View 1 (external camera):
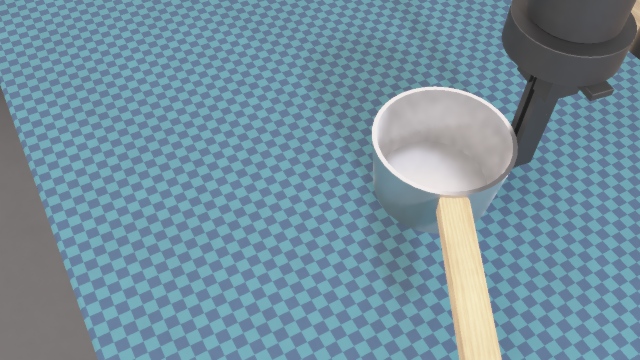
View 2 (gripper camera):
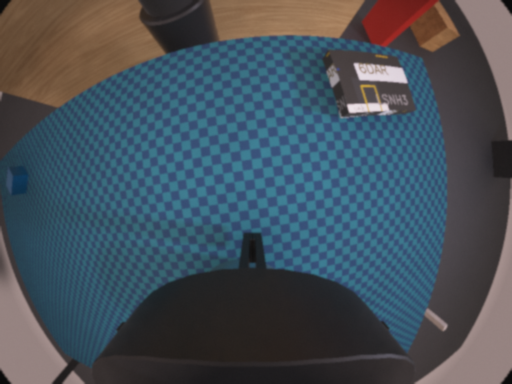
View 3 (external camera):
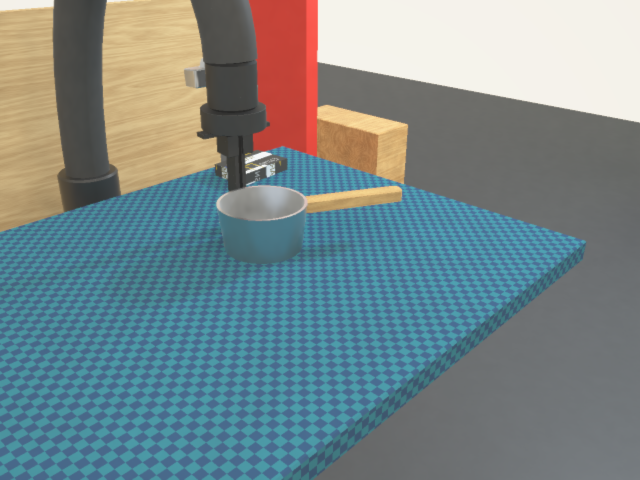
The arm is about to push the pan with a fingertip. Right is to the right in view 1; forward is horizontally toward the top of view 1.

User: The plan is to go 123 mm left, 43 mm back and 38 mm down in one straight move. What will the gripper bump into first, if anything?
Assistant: The pan
